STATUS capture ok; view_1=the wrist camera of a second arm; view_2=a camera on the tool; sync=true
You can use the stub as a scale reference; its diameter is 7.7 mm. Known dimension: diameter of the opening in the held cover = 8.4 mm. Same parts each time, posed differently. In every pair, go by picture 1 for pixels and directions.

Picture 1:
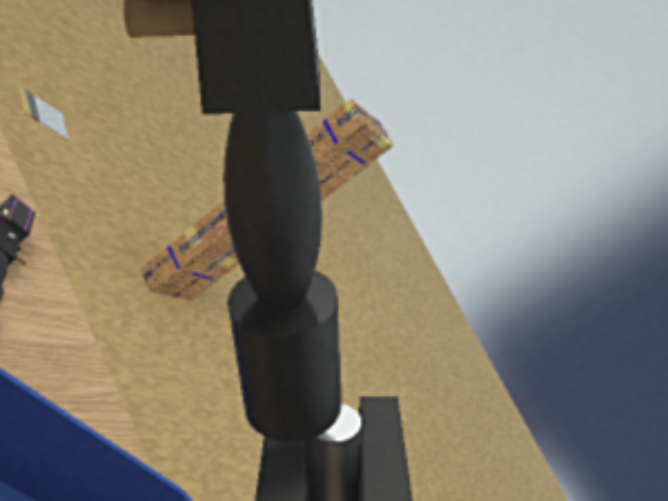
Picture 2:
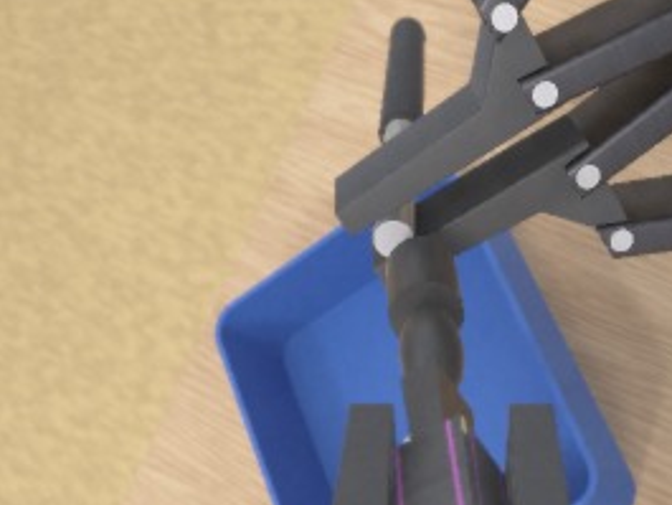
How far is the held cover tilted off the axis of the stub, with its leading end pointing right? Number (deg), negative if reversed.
2.0
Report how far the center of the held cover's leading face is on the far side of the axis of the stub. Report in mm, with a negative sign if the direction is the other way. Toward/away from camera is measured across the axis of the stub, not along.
-2.6

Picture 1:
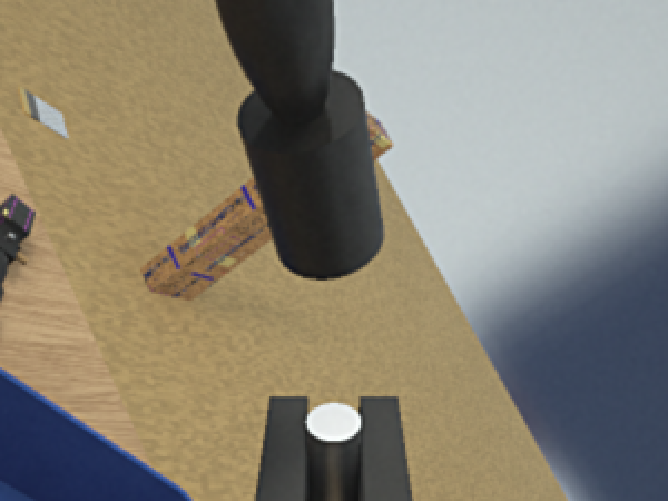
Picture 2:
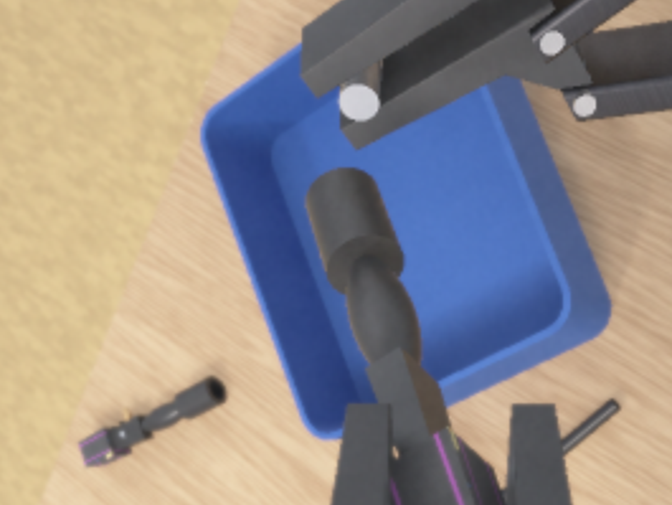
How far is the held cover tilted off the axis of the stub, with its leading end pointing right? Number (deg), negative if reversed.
9.2
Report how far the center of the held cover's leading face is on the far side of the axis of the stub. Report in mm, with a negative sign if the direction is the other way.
1.8

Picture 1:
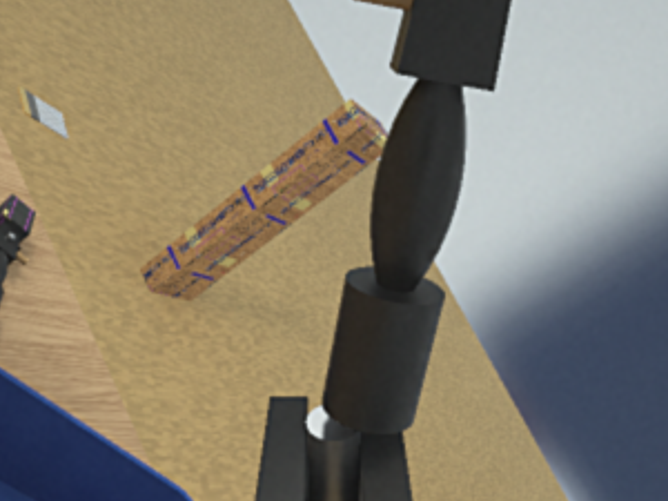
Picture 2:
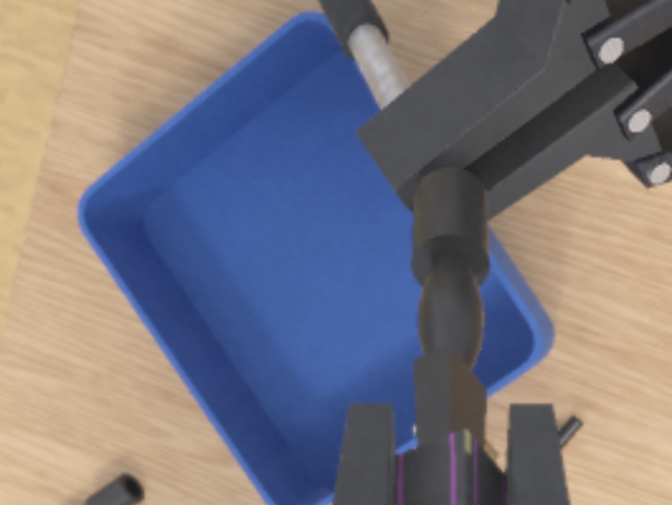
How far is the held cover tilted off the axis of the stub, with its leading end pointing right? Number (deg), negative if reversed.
-9.6
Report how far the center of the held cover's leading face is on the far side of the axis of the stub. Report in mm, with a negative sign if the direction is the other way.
-0.6
